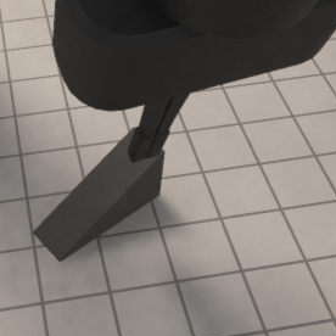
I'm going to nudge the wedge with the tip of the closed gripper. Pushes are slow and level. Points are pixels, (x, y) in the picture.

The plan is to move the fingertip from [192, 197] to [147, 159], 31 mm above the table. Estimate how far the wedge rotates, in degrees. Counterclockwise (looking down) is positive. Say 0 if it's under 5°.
18
